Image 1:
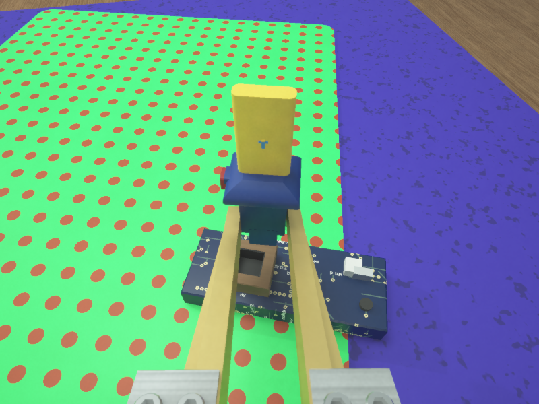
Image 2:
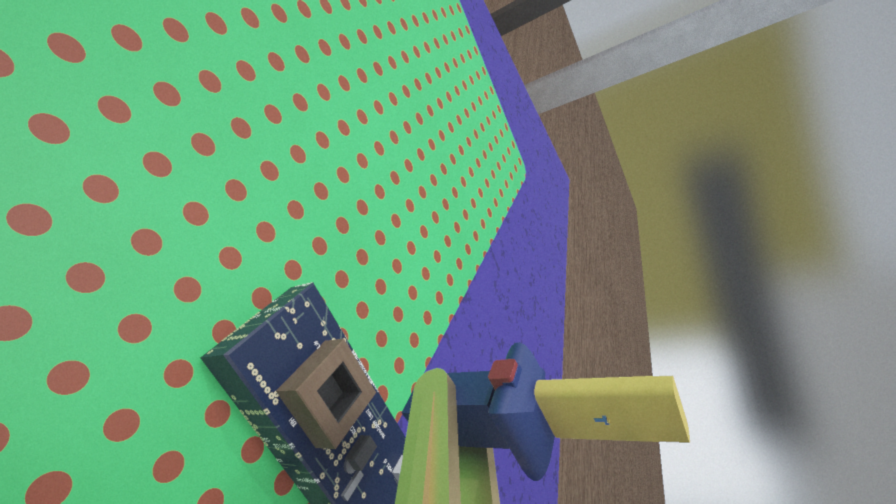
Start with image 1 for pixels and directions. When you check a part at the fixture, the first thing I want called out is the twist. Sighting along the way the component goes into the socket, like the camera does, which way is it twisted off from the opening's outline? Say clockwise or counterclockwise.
counterclockwise
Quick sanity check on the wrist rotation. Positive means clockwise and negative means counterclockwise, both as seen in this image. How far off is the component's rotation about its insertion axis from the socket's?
-5.8°
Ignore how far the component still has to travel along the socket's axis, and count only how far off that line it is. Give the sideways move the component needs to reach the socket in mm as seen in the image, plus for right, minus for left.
-7.3 mm
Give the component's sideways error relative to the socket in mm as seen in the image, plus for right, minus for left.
+7.3 mm
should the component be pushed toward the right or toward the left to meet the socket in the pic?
toward the left
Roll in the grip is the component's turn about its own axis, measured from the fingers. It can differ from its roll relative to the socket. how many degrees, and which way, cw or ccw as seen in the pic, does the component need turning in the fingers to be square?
5.3° ccw
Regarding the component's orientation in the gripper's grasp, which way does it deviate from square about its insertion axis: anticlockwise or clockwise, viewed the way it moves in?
Clockwise
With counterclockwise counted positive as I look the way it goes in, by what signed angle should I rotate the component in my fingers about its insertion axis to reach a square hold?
5.3°
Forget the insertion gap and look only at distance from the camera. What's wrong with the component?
Too close to the camera.
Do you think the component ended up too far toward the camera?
Yes
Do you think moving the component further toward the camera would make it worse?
Yes
